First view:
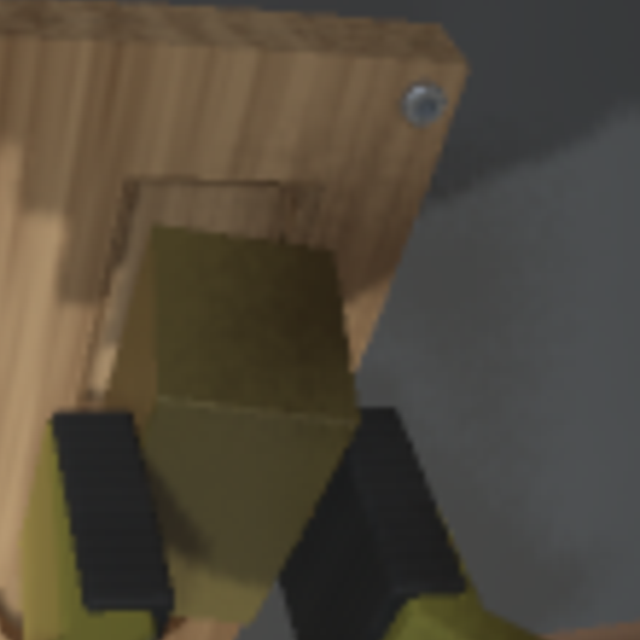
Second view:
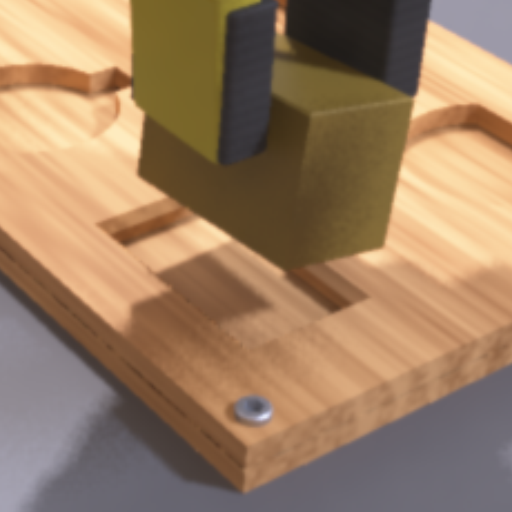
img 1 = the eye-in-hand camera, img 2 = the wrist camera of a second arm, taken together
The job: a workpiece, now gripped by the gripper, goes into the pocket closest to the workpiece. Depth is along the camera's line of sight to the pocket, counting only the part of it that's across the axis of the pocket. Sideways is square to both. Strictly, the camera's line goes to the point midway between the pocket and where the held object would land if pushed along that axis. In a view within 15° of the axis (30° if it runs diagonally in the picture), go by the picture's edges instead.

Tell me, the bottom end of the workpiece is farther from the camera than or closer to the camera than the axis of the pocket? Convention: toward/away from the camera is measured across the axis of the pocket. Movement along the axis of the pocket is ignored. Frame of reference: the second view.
closer
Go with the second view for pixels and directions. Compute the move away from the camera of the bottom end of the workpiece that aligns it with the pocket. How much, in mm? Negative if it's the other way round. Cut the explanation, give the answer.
2
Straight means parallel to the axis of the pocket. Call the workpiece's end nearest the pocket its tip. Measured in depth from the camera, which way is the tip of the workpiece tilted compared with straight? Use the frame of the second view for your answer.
Toward the camera
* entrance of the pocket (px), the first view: [191, 316]
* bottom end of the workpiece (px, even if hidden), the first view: [204, 351]
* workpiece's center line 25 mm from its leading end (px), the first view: [210, 511]
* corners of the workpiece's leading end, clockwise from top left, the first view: [154, 224], [328, 249], [242, 457], [94, 439]
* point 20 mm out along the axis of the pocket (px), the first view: [224, 423]
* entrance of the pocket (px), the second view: [228, 259]
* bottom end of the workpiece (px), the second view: [256, 212]
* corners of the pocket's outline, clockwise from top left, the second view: [108, 225], [209, 188], [355, 295], [249, 340]
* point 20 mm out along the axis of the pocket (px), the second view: [234, 163]
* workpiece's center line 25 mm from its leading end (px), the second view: [278, 75]
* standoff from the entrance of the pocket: 12 mm
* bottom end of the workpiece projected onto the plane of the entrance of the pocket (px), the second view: [252, 267]
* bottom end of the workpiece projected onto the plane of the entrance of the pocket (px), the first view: [184, 291]
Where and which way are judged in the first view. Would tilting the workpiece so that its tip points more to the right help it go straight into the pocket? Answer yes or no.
no
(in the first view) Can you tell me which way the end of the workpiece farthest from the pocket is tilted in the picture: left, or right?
Left
